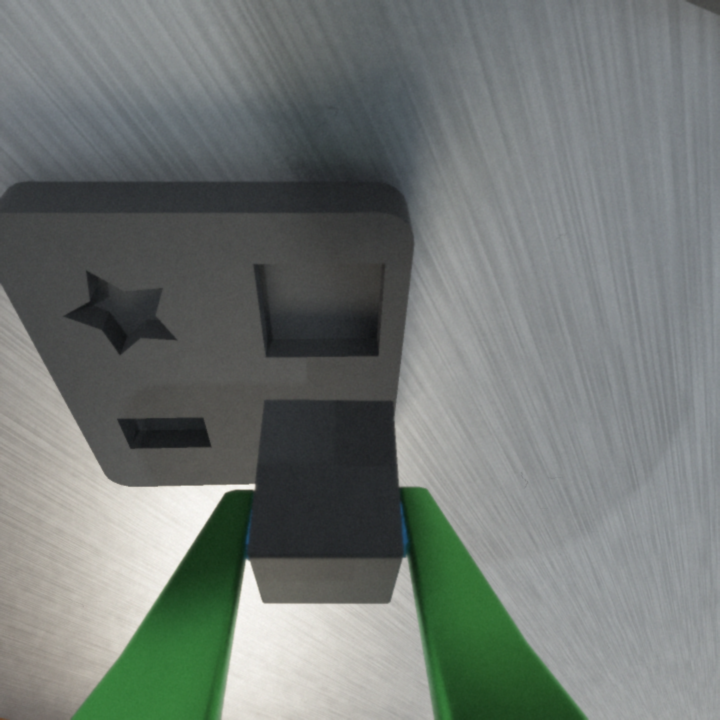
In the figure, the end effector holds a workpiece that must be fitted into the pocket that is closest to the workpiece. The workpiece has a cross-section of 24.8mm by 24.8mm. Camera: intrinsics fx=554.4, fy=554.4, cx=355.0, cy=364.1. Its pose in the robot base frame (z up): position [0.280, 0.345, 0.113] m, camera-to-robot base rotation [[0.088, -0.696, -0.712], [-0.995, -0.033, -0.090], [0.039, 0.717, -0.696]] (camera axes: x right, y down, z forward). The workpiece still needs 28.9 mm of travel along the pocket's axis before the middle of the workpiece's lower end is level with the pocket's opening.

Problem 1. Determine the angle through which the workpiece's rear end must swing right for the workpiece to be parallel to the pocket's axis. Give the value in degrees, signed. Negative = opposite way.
1

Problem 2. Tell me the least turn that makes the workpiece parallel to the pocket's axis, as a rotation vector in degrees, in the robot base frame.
[1, 5, 0]

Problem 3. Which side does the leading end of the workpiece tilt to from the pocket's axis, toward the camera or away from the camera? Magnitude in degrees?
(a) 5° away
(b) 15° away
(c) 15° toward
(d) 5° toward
d

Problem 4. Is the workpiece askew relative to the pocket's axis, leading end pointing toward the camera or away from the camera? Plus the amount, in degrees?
toward, 5°

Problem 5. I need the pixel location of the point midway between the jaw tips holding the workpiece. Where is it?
(327, 494)

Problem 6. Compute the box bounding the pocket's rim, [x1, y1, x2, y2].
[253, 263, 385, 357]

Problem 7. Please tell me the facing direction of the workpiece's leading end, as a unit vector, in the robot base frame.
[0.08, -0.02, -1.00]

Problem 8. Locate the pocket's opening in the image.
(321, 314)

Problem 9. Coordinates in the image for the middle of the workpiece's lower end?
(329, 432)

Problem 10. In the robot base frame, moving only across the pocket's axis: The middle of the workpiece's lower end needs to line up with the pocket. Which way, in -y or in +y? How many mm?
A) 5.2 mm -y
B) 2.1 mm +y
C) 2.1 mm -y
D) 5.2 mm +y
B

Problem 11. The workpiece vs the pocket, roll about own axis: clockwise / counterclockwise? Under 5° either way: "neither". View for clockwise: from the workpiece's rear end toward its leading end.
neither

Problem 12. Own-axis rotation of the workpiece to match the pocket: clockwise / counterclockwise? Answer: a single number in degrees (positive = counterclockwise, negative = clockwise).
1

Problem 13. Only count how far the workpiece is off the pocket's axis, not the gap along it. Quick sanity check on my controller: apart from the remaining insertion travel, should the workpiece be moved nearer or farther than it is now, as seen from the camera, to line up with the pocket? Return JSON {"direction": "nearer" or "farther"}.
{"direction": "nearer"}

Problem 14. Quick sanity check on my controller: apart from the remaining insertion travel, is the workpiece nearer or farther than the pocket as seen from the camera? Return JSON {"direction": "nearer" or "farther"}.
{"direction": "farther"}

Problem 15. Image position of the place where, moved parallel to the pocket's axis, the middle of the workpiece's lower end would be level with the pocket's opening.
(328, 338)

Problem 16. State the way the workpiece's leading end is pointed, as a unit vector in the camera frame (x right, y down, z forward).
[-0.01, -0.77, 0.64]

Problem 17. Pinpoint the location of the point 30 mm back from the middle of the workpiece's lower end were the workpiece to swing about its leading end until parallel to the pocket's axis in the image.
(330, 572)
